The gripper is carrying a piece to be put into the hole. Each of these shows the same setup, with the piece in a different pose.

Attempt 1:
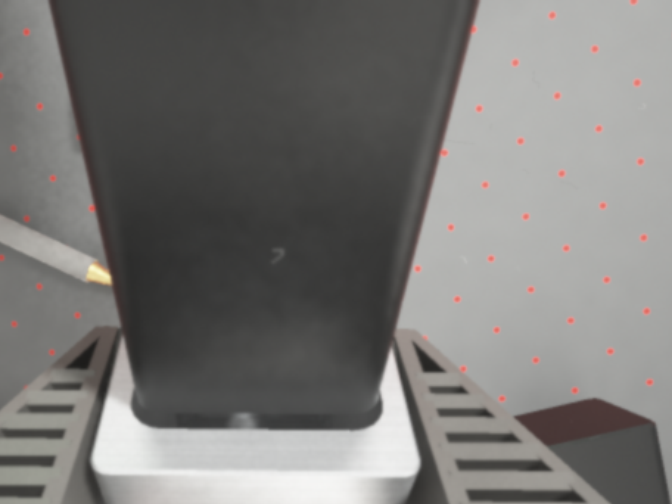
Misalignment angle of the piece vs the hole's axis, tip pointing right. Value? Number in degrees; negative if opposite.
0
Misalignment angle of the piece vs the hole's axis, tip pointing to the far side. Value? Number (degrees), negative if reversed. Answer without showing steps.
0
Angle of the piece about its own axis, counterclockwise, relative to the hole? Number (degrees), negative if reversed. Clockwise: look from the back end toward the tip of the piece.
0
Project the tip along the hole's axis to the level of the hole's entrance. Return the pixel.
(256, 337)

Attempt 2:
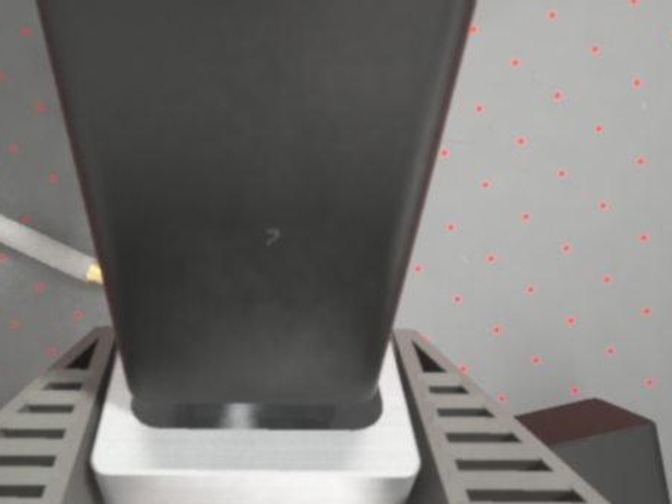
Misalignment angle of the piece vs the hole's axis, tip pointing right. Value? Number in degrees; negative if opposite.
0
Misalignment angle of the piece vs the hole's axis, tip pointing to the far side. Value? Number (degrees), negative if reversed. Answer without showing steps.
+1
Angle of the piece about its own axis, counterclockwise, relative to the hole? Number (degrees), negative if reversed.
0
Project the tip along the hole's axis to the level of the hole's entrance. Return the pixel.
(252, 340)

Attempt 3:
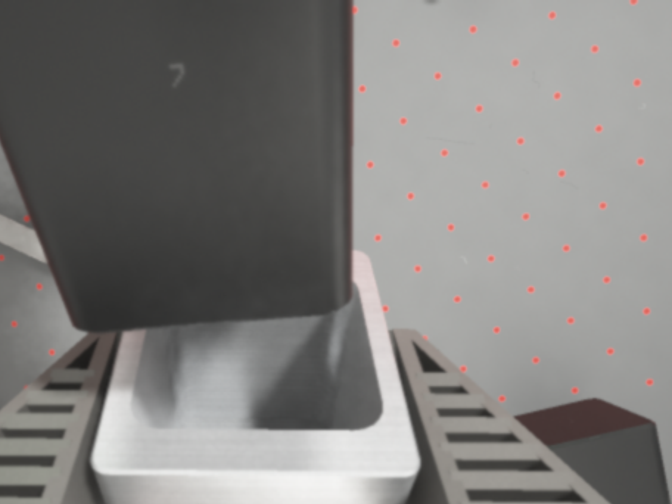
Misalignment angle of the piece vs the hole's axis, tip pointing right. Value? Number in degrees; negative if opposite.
+7
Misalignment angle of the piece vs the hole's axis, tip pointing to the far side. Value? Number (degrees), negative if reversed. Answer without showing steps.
-6
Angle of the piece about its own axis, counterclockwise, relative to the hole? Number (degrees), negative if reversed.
0
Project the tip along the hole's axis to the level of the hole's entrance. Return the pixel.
(221, 339)

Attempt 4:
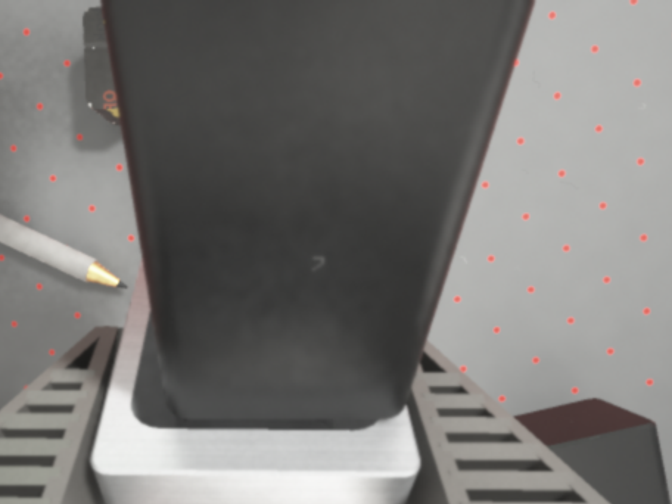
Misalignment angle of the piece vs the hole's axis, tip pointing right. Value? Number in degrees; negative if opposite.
0
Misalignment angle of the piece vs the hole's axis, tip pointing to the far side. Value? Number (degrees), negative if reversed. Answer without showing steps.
0
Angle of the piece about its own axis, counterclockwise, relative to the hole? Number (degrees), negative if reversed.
+1
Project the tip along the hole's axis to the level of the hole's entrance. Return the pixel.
(281, 339)

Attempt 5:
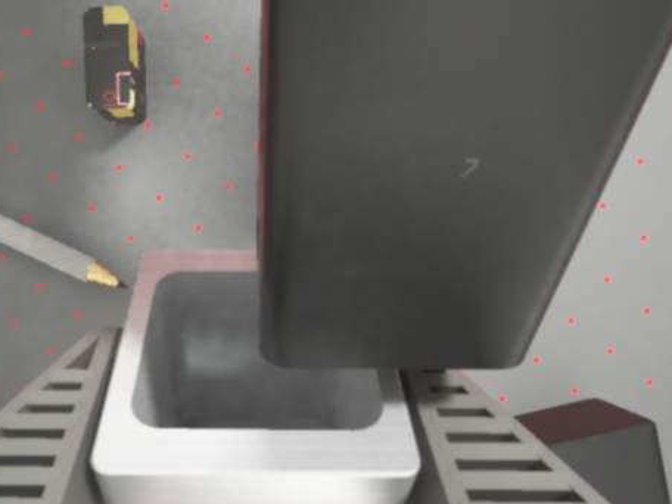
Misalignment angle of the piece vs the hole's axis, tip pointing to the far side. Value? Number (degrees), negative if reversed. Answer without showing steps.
-3
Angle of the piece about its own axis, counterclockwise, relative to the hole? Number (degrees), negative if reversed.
+1
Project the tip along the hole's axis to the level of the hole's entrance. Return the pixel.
(363, 340)

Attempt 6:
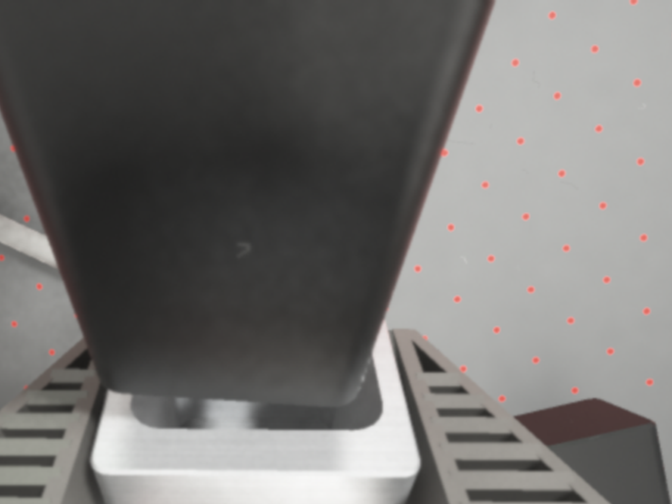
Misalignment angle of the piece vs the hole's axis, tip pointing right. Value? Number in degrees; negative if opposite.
-1
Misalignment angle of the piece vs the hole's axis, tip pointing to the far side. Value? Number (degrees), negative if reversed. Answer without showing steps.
+9
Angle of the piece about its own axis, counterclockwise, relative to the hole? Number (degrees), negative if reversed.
-3
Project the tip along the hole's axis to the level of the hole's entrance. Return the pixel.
(236, 348)

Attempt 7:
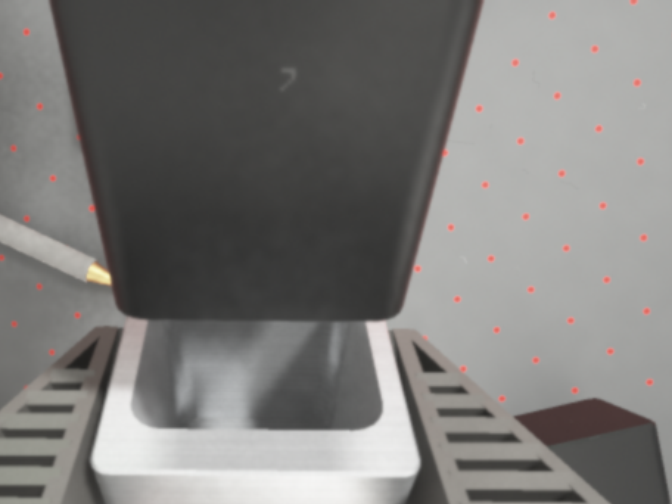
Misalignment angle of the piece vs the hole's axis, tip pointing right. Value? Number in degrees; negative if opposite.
0
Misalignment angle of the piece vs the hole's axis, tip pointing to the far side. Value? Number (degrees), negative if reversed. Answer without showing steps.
0
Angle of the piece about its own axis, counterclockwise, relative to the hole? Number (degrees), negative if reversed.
0
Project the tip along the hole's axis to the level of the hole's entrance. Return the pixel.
(256, 339)
